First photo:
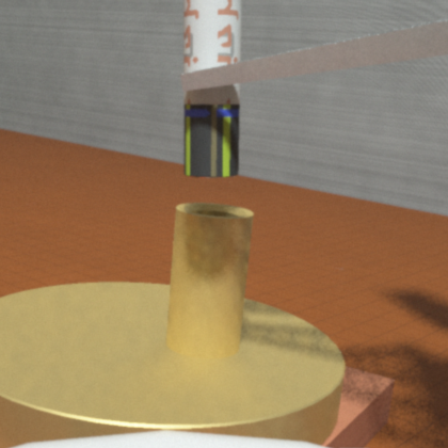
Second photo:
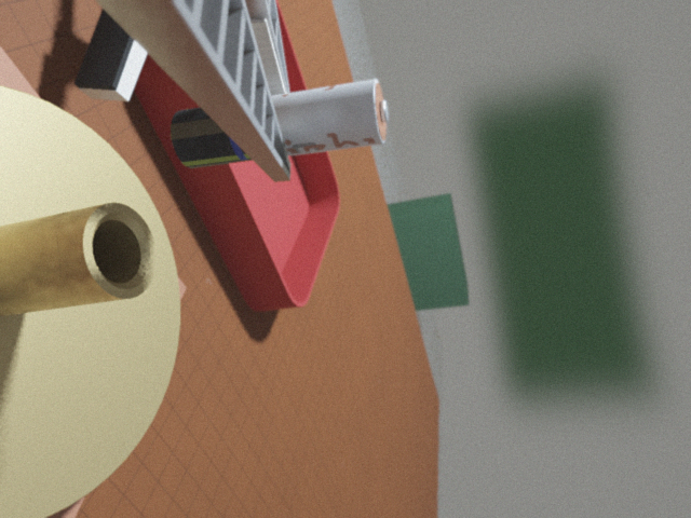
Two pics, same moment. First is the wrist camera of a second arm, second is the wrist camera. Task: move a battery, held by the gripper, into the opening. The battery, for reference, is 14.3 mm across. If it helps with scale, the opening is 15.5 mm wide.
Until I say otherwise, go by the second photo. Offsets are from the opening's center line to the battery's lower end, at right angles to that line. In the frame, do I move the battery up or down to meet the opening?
down
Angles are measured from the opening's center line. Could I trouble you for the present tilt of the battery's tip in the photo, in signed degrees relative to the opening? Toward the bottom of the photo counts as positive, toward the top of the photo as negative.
-5°
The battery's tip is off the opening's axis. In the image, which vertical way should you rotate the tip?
Down
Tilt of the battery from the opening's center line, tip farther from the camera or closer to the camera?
closer
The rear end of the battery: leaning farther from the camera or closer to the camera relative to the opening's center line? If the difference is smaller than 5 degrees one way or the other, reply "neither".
neither
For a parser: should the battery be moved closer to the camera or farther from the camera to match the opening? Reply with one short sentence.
It should be moved closer to the camera.
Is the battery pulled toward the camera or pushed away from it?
pushed
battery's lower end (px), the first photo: (211, 175)
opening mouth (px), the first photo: (214, 210)
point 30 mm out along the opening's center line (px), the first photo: (224, 108)
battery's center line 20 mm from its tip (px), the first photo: (211, 96)
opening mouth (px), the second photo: (123, 250)
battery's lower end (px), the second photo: (186, 139)
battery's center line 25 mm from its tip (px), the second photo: (278, 126)
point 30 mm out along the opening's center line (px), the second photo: (232, 231)
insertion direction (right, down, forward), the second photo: [-0.95, 0.14, 0.30]
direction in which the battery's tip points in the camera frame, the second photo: [-0.97, 0.07, 0.24]
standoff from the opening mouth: 14.3 mm
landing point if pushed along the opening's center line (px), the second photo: (139, 151)
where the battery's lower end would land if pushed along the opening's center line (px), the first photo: (206, 229)
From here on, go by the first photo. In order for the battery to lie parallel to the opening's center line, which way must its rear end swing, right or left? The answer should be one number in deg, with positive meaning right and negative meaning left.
5
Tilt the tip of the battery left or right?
Left
